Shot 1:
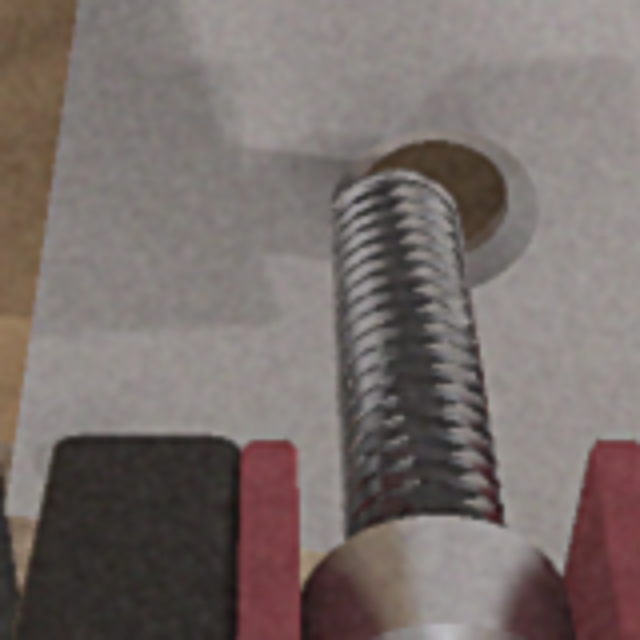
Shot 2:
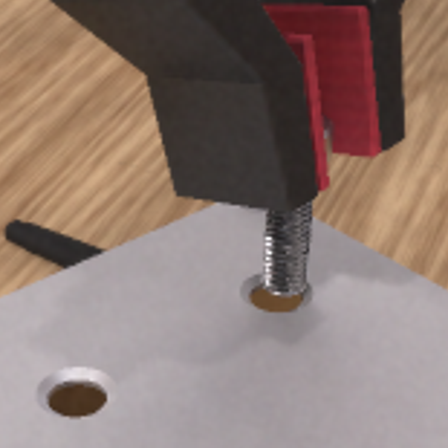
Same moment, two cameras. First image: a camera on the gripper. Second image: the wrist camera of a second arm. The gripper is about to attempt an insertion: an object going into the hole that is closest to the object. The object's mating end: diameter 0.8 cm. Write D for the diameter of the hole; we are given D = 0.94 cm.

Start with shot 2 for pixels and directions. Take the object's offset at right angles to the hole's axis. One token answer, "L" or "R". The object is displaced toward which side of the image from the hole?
R

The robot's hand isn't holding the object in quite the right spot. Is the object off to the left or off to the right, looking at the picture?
It's off to the right.

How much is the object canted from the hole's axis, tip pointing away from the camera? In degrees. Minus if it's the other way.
0

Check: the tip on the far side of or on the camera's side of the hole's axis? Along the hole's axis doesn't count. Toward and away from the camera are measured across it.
Far side

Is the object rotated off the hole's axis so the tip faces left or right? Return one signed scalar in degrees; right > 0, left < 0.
0

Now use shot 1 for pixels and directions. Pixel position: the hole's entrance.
[434, 214]

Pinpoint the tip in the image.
[393, 218]

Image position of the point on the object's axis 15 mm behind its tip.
[413, 421]

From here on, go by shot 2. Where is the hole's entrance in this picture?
[276, 291]

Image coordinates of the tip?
[284, 284]

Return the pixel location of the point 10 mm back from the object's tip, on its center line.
[287, 235]

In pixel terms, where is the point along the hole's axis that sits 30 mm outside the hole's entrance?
[286, 135]

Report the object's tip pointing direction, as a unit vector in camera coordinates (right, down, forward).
[-0.01, 0.80, 0.60]

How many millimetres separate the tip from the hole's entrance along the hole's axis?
0.2 mm

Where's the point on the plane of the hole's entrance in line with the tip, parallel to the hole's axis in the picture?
[284, 285]

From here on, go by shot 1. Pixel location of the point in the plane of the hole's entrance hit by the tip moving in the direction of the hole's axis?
[393, 217]
